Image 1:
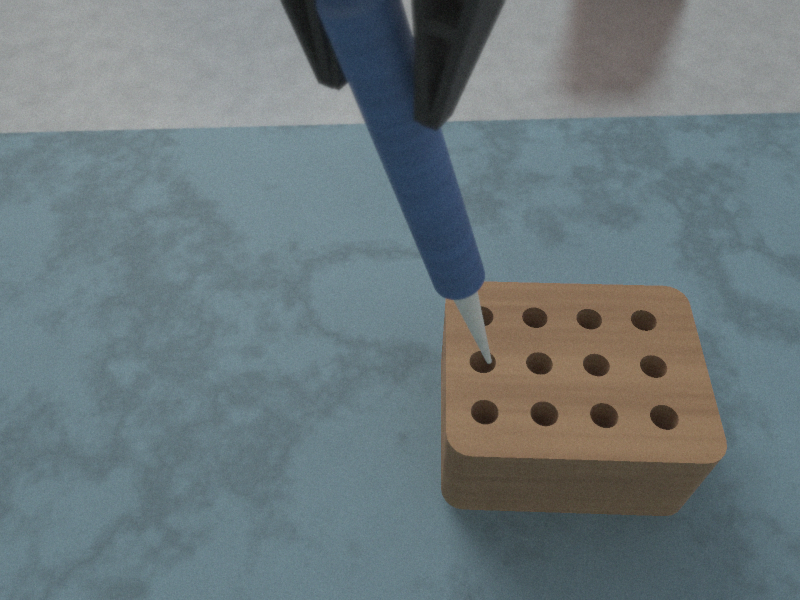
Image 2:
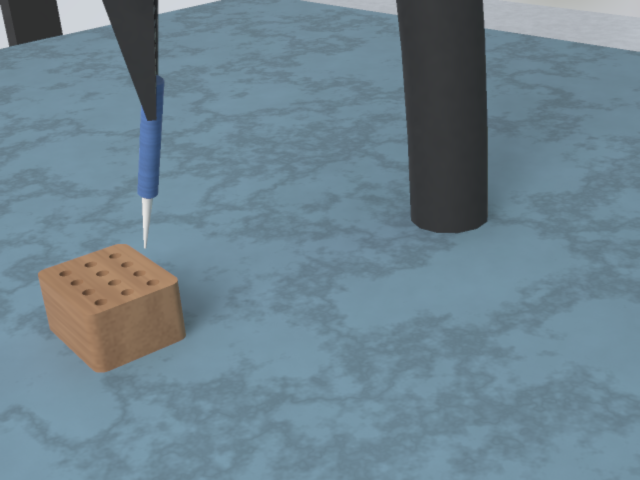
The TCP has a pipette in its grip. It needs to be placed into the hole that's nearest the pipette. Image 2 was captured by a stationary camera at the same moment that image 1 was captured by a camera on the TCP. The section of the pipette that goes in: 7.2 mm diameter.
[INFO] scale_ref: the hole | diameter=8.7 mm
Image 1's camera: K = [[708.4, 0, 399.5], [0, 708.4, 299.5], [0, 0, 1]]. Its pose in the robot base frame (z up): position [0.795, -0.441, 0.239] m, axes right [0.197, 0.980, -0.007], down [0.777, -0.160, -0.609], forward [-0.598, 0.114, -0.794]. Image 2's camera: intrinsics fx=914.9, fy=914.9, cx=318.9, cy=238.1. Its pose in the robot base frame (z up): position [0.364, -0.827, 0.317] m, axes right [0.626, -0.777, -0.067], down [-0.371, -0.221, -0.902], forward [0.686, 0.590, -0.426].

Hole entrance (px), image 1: x=484, y=412
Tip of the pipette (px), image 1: x=489, y=361
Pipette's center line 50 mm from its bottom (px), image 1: x=451, y=257
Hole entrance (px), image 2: x=152, y=282
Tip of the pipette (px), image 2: x=145, y=247
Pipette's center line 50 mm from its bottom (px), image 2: x=148, y=181
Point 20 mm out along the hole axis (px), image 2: x=148, y=255
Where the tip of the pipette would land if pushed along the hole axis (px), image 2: x=151, y=284
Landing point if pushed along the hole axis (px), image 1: x=481, y=406
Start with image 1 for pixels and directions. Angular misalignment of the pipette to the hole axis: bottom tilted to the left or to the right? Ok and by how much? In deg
Right, 14°
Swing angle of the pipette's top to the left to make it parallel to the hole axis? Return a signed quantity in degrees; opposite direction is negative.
-14
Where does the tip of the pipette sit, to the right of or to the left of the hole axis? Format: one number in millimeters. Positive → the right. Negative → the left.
-1
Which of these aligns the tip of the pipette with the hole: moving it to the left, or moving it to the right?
Right
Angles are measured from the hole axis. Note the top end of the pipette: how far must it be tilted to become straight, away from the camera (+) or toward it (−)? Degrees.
7°
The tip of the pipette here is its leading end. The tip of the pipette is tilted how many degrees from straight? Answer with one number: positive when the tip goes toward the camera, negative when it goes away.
-7°
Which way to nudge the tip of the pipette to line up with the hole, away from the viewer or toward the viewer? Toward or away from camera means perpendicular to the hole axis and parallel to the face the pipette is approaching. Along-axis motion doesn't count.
Toward
